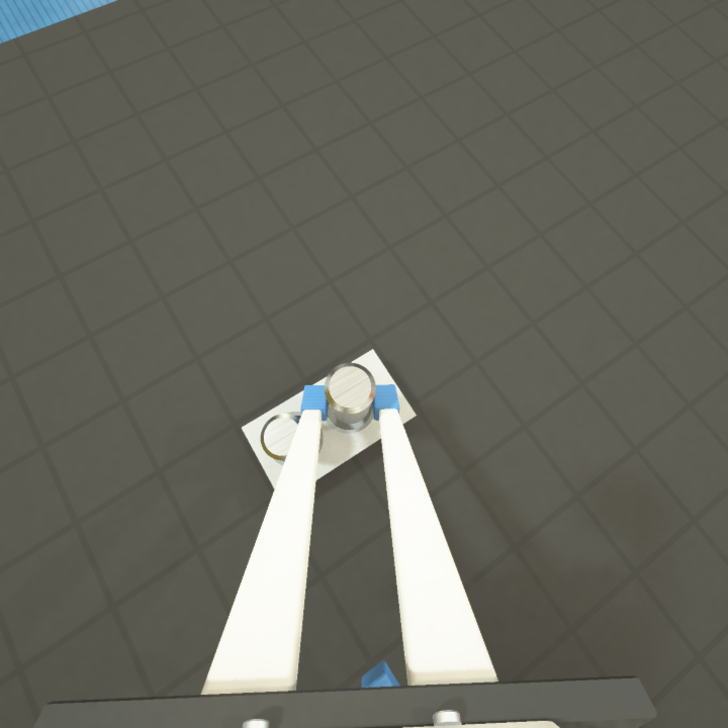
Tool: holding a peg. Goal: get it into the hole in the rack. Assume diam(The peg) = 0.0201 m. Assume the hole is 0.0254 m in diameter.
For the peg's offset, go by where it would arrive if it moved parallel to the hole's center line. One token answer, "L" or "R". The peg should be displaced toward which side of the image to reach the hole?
L
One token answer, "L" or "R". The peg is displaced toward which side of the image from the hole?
R
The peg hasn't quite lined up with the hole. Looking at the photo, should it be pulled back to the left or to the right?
It should be pulled back to the left.
